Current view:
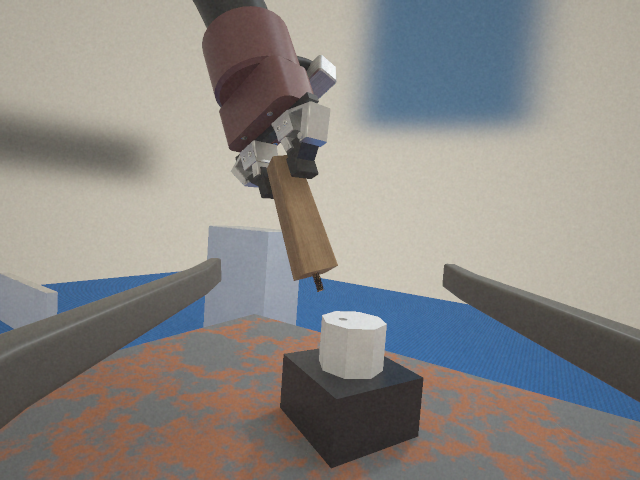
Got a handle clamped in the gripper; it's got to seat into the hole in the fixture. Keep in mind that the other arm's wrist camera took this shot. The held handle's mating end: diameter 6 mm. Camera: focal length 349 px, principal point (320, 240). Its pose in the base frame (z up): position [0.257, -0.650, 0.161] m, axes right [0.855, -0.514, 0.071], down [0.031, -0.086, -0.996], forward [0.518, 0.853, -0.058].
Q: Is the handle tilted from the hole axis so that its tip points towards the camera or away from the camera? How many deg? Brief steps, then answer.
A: If it were straight, the handle would be seen about 78° from end-on
It's seen about 93° from end-on
Its top leans 93 - 78 = 15° away from the camera, so its tip points towards the camera
Final answer: towards, 15°
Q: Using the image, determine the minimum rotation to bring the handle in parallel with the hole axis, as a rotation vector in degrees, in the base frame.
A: [24, 10, 0]
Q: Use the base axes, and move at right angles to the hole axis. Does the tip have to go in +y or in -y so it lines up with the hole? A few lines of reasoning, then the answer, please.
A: Move right ≈ 18.4 mm, along [0.83, -0.56, 0.00]
Move away from the camera ≈ 20.0 mm, along [0.56, 0.83, 0.00]
y: 18.4 × -0.56 + 20.0 × 0.83 = 6.3 mm
Final answer: +y
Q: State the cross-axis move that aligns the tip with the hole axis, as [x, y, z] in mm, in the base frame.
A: [26.4, 6.3, 0.0]
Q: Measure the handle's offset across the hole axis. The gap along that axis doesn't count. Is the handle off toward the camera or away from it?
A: toward
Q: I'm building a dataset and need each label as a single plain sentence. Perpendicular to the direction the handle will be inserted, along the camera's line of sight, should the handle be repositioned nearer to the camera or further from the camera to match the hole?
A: It should be repositioned further from the camera.
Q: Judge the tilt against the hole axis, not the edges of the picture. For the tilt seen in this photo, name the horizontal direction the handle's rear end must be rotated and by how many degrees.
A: Right, 22°
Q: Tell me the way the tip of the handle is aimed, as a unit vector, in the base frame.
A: [0.18, -0.40, -0.90]
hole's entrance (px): (342, 319)
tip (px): (320, 290)
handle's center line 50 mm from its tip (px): (301, 227)
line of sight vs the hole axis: 74°
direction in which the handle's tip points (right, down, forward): [0.29, 0.94, -0.20]
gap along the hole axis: 25.2 mm
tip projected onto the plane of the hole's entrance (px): (318, 324)
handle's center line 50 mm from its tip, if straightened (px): (325, 222)
